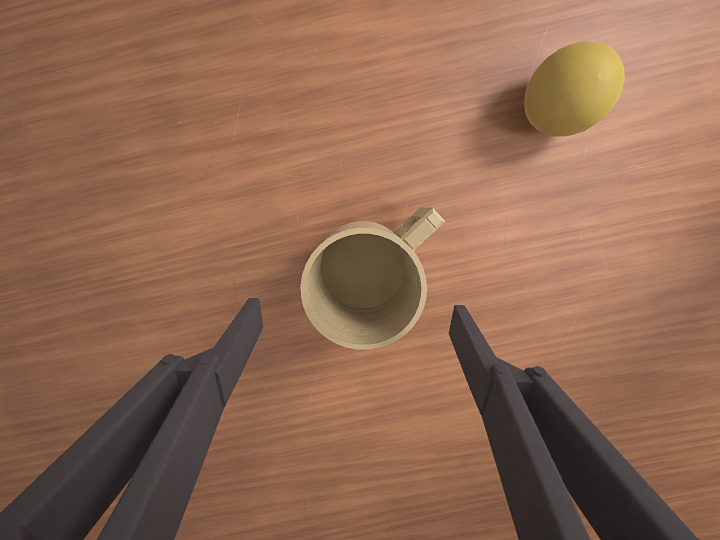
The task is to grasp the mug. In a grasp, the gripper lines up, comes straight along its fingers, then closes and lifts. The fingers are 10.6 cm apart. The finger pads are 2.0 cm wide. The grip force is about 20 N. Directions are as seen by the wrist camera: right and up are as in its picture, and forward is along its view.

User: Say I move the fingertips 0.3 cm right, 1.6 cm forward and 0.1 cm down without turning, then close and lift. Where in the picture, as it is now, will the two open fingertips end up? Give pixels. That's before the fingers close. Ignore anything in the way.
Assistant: (275, 311) and (449, 316)

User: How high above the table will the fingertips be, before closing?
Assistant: 8.4 cm

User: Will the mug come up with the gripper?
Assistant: No.

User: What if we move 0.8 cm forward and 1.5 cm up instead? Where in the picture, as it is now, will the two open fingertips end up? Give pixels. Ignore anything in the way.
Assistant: (265, 286) and (447, 292)

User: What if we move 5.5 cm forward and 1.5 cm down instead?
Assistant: (285, 323) and (429, 327)
